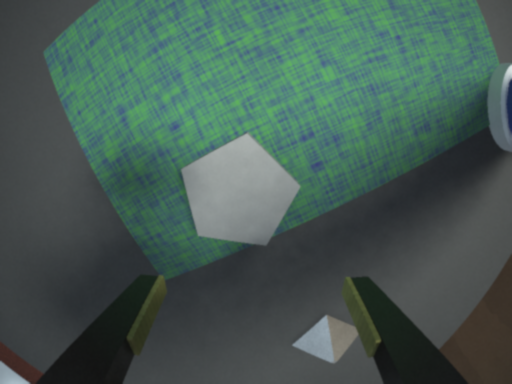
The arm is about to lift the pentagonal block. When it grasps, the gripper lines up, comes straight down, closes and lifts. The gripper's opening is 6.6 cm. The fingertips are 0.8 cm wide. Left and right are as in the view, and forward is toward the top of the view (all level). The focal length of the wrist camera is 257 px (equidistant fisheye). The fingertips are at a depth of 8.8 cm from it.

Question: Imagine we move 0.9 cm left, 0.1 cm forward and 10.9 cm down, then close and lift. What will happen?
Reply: A finger hits the pentagonal block on the way in.

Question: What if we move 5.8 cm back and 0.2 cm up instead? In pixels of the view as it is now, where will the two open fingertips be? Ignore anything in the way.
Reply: [188, 372] and [321, 373]

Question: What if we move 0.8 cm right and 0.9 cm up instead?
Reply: [180, 300] and [370, 297]

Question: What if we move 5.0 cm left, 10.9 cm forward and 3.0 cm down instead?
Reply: [80, 25] and [213, 0]

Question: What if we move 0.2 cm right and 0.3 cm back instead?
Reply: [172, 289] and [346, 290]

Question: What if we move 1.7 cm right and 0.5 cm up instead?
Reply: [207, 295] and [387, 289]

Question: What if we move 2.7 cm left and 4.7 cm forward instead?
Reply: [80, 159] and [275, 155]

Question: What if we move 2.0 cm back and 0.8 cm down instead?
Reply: [179, 308] and [330, 309]

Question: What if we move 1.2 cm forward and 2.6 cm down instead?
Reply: [179, 225] and [329, 226]
